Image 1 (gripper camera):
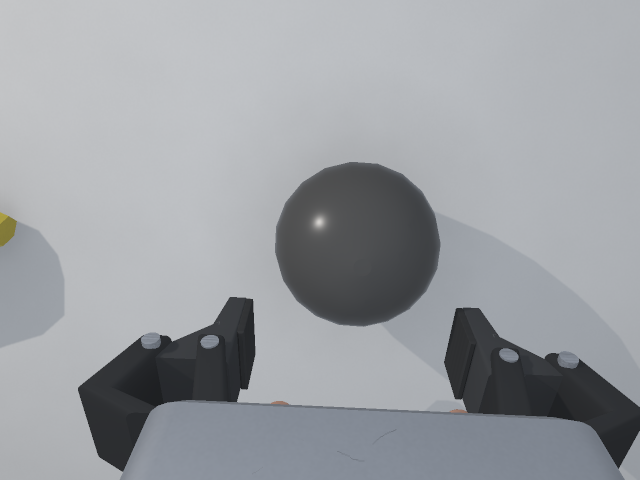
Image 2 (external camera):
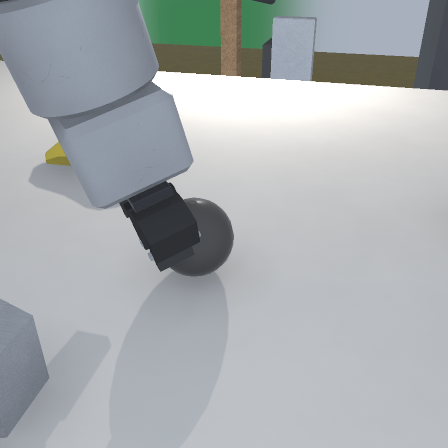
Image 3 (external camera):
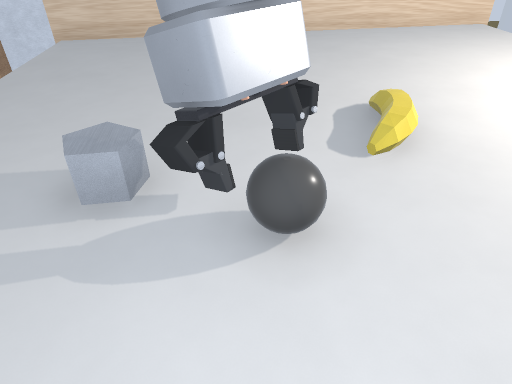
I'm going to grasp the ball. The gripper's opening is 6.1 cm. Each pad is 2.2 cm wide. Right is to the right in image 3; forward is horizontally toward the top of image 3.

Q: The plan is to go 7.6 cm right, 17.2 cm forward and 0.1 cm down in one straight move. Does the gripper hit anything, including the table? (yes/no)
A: no
